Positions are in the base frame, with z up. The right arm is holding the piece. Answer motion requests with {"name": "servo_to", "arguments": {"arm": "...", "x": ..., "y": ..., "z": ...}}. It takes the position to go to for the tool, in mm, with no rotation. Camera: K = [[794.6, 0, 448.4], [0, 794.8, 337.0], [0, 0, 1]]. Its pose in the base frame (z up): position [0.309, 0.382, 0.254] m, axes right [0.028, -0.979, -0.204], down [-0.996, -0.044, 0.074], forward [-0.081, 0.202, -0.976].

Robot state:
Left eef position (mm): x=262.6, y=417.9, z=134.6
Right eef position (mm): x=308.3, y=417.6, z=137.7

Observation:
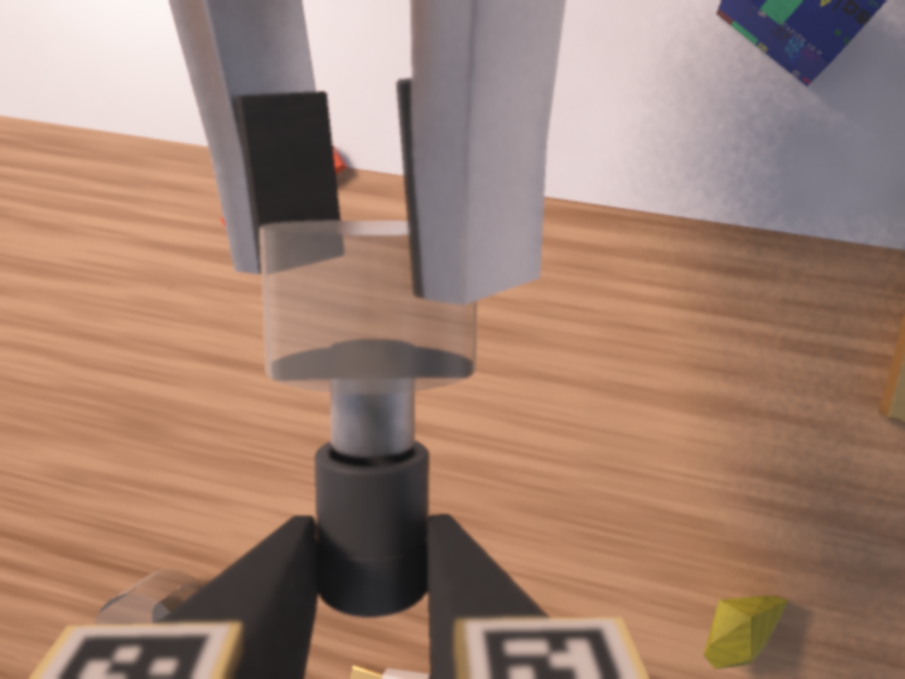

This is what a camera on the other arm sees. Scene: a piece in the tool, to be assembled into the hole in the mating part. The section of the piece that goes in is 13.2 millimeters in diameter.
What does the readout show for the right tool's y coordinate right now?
417.6

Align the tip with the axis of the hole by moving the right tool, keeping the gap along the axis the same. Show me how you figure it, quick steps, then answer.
Now at x=308.3, y=417.6, z=137.7
Move by x=0.0, y=0.1, z=0.2
x: 308.3 + 0.0 = 308.3
y: 417.6 + 0.1 = 417.7
z: 137.7 + 0.2 = 137.9
So: {"name": "servo_to", "arguments": {"arm": "right", "x": 308.3, "y": 417.7, "z": 137.9}}
